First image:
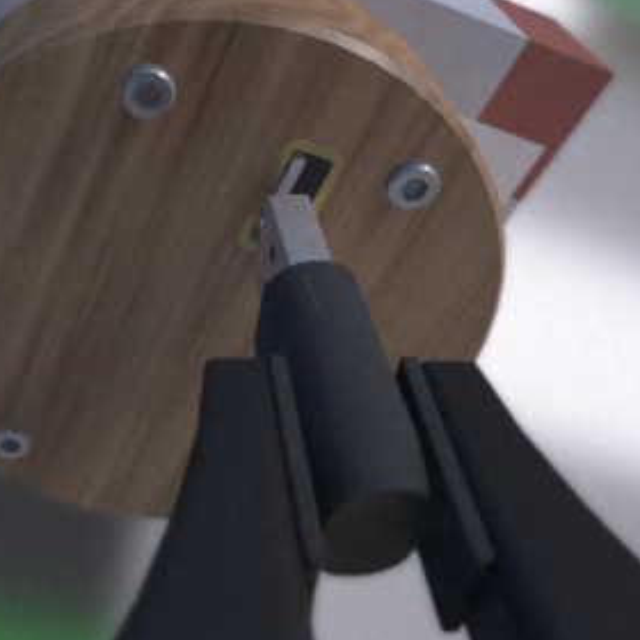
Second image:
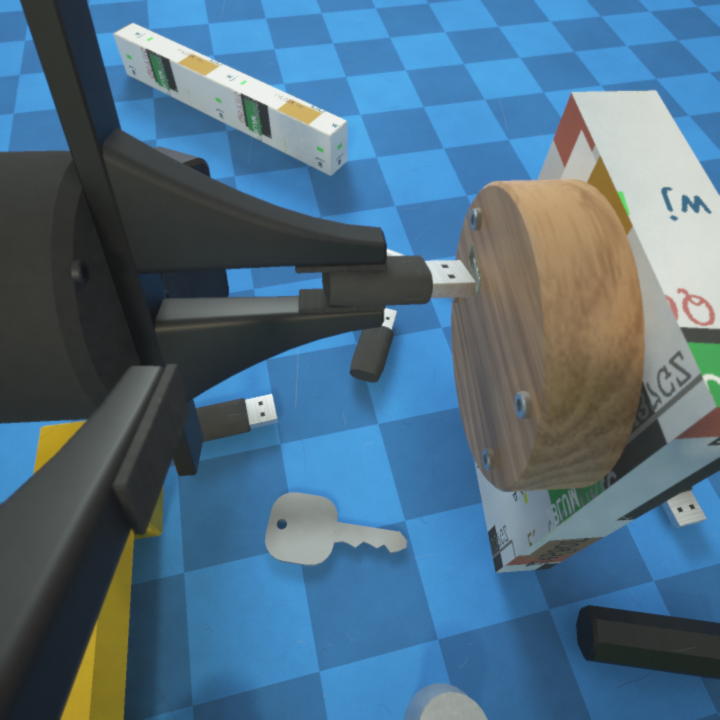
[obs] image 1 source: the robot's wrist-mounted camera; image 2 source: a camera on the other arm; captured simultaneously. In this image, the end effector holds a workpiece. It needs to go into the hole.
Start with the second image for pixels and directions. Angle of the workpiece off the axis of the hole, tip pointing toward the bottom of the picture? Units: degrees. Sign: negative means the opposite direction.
1
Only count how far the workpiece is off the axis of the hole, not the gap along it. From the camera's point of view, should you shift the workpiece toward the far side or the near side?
The far side
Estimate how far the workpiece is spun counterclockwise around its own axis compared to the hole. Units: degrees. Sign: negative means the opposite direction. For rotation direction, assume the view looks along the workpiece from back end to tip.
19
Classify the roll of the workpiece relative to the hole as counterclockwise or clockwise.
counterclockwise
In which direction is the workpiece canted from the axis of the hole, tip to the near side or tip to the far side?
far side
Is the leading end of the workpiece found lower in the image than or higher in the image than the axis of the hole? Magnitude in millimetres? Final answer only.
lower, 2.4 mm
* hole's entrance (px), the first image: (289, 202)
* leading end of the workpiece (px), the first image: (279, 237)
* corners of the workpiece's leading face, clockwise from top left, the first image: (266, 194), (308, 192), (291, 276), (253, 278)
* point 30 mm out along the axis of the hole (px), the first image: (337, 381)
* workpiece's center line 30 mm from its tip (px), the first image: (348, 457)
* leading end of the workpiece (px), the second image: (466, 278)
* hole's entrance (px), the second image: (474, 268)
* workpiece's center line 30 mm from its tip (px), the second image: (356, 281)
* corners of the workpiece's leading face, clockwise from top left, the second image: (460, 259), (476, 282), (473, 297), (457, 274)
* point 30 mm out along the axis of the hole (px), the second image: (363, 272)
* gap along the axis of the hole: 2.7 mm
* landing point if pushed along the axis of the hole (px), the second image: (476, 277)
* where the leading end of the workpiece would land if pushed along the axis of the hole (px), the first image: (276, 224)
